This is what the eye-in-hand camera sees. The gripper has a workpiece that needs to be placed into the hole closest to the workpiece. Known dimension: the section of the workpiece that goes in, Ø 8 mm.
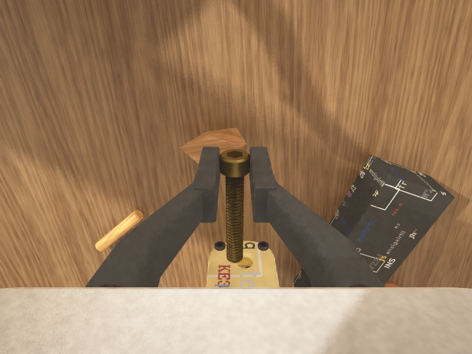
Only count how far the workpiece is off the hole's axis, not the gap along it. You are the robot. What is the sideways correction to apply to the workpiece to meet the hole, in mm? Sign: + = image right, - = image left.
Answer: +5.0 mm
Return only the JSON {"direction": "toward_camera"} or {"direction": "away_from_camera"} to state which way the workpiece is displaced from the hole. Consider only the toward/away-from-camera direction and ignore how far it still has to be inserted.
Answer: {"direction": "toward_camera"}
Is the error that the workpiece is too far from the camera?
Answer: No
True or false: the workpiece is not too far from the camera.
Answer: True
